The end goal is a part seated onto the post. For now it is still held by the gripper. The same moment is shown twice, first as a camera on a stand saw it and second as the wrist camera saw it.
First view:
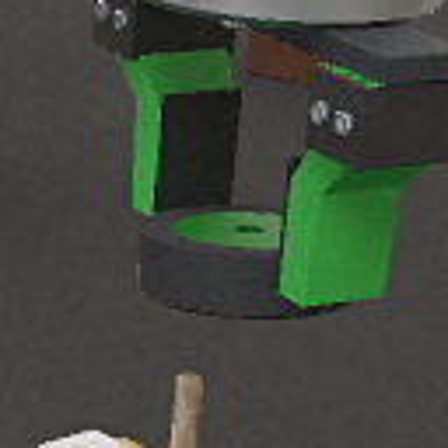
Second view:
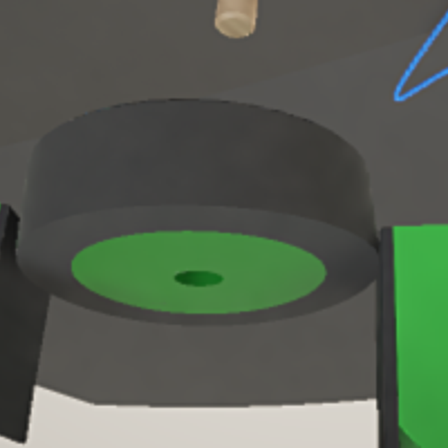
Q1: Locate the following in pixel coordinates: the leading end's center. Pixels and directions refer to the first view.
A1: (246, 290)

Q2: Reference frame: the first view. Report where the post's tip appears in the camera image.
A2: (190, 377)

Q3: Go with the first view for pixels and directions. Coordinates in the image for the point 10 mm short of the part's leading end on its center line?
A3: (248, 246)

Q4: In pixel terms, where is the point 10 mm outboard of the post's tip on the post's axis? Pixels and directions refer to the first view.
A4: (194, 335)

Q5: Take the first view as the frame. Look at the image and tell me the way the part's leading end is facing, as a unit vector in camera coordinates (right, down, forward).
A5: [-0.01, 0.97, 0.23]

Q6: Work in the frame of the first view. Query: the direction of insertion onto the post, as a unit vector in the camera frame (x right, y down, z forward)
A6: [-0.04, 0.95, 0.32]

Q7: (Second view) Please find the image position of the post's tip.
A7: (234, 27)

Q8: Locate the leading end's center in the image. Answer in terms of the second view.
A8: (198, 186)

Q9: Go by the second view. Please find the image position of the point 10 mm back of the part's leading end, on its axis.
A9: (198, 252)

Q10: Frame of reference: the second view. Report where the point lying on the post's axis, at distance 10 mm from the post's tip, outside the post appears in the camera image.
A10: (227, 85)

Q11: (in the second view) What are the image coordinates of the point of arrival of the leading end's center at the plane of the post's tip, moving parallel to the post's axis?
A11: (213, 65)

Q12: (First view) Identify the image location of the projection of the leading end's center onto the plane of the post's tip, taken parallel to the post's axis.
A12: (237, 379)

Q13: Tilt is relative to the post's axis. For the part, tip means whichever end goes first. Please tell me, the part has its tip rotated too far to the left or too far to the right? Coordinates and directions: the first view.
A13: Too far to the right.

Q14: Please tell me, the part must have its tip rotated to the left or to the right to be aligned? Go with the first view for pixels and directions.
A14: To the left.

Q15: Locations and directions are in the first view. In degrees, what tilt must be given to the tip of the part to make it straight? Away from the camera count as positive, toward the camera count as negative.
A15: +5°

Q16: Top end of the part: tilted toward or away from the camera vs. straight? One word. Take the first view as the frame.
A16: away

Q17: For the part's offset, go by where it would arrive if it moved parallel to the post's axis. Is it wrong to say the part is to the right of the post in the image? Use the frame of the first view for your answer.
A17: No

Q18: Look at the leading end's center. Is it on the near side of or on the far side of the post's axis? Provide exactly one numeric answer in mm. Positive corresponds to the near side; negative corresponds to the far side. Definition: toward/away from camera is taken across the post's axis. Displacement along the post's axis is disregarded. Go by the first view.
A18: -1.9

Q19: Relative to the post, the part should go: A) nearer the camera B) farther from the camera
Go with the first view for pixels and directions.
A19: A
